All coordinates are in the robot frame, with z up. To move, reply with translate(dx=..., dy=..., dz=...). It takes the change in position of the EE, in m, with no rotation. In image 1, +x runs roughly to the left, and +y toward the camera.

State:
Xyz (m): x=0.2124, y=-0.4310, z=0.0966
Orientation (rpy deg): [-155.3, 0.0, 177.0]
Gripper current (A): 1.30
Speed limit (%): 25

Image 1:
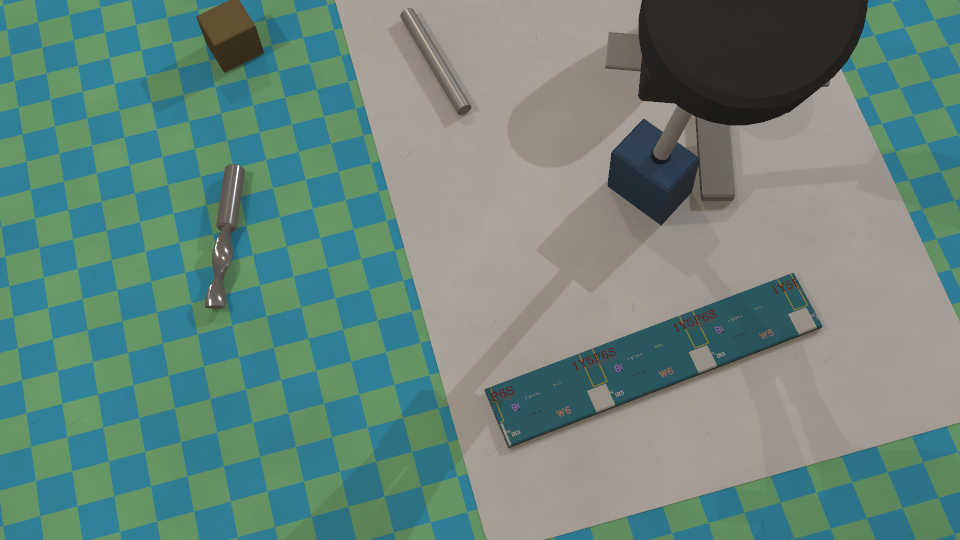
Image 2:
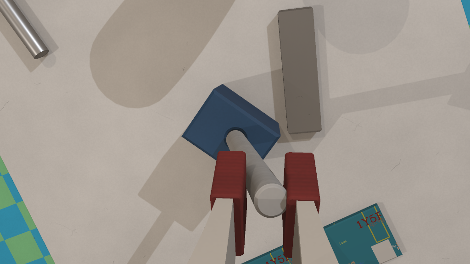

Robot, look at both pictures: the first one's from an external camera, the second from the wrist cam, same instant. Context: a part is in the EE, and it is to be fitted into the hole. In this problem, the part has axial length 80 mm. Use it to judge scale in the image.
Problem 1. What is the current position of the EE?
x=0.2124, y=-0.4310, z=0.0966
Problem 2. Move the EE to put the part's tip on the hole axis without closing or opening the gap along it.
translate(dx=0.0000, dy=0.0001, dz=0.0000)
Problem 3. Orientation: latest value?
[-155.3, 0.0, 177.0]
